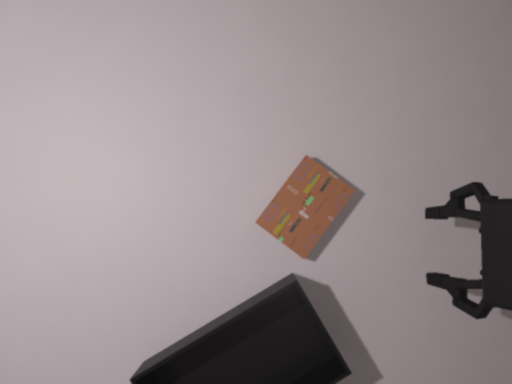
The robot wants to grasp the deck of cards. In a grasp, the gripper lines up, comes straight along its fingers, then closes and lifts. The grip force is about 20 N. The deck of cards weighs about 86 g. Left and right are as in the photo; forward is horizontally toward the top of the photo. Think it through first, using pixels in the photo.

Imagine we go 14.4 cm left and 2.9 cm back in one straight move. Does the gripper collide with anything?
Path of the gripper's tip: (430, 245) to (283, 275)
Height above the table: 4.7 cm to 4.7 cm
After 11.4 cm, a finger hits the tray at (313, 307).
Answer: Yes
